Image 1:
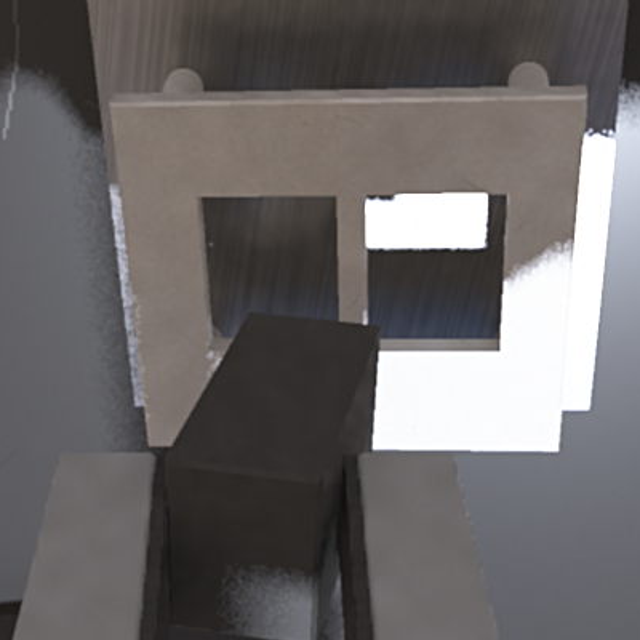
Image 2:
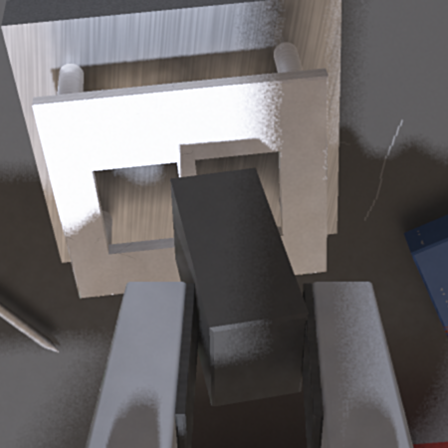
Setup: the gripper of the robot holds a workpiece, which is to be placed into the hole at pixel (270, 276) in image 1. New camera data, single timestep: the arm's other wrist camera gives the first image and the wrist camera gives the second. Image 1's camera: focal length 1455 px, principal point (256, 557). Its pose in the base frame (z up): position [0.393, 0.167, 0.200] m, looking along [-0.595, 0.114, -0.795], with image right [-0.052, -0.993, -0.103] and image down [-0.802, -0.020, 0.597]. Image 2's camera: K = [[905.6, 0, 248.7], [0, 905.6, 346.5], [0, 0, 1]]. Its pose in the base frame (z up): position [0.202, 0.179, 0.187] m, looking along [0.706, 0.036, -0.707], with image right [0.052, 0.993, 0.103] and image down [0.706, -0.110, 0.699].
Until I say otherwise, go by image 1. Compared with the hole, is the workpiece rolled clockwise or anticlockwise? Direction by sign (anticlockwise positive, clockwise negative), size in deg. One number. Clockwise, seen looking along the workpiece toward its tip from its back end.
-3
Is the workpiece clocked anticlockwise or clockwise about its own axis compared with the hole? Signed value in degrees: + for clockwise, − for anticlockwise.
3
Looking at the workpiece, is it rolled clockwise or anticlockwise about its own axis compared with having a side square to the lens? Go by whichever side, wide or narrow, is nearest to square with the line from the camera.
anticlockwise
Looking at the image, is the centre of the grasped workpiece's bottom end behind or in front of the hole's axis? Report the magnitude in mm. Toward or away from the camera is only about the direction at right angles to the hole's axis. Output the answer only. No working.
behind, 6.9 mm
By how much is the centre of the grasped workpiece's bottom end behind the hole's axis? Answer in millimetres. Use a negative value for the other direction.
6.9
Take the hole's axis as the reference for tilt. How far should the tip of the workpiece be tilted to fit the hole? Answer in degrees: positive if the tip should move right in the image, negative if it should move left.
-7°
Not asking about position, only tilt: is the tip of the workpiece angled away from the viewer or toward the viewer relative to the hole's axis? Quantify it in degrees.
away, 3°
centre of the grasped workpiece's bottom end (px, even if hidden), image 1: (312, 393)
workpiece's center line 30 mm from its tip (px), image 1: (258, 517)
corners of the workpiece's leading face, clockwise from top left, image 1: (254, 314), (377, 327), (367, 468), (252, 454)
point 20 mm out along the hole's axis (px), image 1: (253, 353)
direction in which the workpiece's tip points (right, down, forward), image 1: [0.22, -0.52, 0.82]
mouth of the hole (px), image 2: (240, 199)
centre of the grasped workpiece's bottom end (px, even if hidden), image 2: (213, 213)
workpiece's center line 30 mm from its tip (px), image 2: (248, 328)
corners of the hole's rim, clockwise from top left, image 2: (194, 160), (280, 151), (283, 235), (204, 244)
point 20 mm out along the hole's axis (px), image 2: (250, 260)
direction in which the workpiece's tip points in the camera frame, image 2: [-0.22, -0.74, 0.64]
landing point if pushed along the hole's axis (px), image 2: (207, 169)
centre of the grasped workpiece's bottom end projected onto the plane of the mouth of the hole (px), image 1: (320, 334)
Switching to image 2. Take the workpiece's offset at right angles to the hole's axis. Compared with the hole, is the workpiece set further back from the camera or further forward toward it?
Further forward
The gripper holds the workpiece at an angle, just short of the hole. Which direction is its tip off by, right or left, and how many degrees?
Left, 6 degrees
